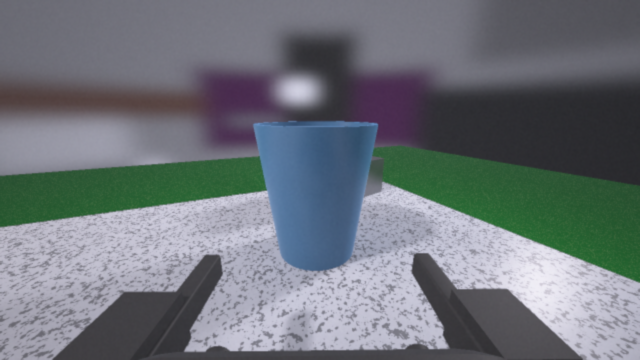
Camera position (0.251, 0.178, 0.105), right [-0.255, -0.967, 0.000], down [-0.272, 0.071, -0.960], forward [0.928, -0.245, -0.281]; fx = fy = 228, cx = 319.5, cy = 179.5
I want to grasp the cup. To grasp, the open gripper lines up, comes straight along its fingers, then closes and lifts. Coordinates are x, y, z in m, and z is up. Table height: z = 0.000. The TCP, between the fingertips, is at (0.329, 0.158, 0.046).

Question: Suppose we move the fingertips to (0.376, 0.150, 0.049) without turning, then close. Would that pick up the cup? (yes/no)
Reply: no

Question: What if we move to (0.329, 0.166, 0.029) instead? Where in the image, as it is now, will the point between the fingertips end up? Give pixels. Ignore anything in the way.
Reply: (301, 300)

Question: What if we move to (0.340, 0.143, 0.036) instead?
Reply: (343, 261)
